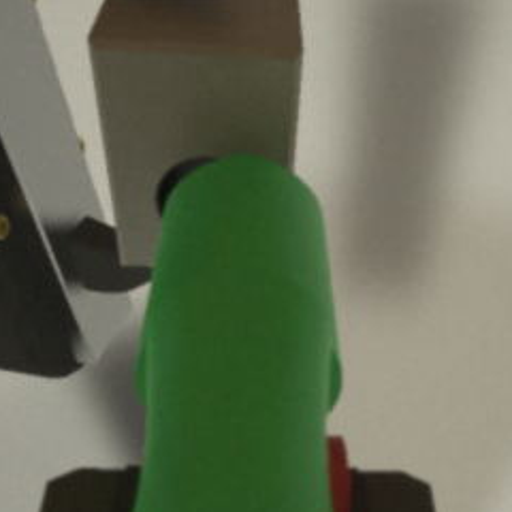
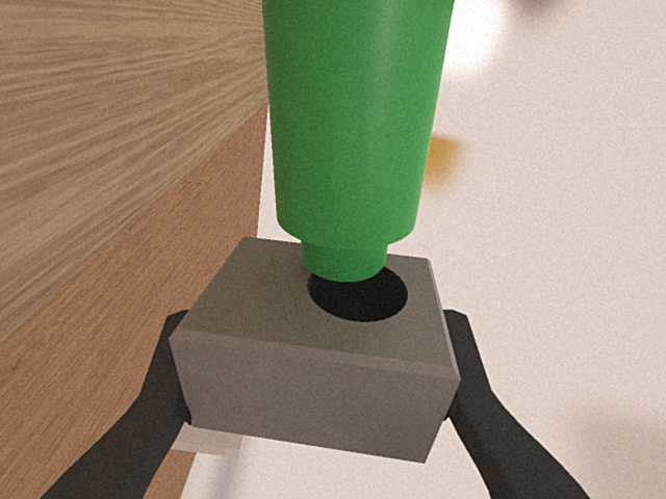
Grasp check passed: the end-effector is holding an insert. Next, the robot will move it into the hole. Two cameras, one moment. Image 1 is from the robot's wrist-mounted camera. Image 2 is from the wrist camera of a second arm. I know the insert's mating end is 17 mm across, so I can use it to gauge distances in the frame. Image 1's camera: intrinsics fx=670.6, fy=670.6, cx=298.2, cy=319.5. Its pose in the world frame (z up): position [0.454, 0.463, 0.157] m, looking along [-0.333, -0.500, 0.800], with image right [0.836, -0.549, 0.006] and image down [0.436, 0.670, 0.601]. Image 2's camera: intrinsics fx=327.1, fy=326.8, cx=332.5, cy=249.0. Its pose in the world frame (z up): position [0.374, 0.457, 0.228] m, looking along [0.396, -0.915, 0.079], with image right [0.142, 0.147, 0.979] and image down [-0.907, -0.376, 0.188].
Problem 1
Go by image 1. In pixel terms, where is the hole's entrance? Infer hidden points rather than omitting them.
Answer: [209, 204]
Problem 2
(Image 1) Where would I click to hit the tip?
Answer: [245, 196]
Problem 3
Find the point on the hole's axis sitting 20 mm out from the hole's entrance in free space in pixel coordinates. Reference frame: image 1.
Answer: [202, 280]
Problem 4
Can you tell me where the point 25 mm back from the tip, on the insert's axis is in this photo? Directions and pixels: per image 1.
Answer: [242, 291]
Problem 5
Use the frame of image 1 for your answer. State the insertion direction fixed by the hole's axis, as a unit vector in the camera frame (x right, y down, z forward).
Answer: [-0.03, -0.71, 0.70]
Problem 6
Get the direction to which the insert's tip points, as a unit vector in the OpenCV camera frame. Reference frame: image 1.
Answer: [-0.04, -0.68, 0.73]
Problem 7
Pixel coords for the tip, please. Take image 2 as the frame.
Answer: [343, 257]
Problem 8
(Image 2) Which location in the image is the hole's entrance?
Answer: [357, 286]
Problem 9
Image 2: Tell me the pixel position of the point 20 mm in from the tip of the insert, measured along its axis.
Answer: [348, 159]
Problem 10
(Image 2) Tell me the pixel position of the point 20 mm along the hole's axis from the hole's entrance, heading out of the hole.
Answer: [371, 185]
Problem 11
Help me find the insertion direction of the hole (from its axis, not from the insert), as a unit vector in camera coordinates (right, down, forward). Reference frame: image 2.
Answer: [-0.07, 0.85, 0.52]
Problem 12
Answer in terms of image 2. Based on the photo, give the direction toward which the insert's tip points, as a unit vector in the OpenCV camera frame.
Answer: [-0.03, 0.85, 0.52]
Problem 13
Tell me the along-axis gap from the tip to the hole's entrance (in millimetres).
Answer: 2.0 mm
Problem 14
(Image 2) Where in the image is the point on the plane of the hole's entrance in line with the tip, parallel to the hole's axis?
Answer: [342, 265]
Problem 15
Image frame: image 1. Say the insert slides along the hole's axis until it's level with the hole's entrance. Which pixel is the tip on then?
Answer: [245, 189]
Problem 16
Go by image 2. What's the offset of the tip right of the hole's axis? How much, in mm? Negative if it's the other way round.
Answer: -3.4
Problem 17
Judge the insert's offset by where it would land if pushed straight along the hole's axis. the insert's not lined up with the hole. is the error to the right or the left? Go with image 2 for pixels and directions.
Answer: to the left
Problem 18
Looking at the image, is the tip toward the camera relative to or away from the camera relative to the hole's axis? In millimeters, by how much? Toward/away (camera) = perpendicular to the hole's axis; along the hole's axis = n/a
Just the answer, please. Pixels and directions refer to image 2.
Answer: away, 6.2 mm
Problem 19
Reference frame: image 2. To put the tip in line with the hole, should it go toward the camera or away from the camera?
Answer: toward
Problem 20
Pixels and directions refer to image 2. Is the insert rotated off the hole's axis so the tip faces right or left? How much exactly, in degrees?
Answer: right, 2.5°
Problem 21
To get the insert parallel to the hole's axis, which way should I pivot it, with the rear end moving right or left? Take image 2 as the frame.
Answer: right
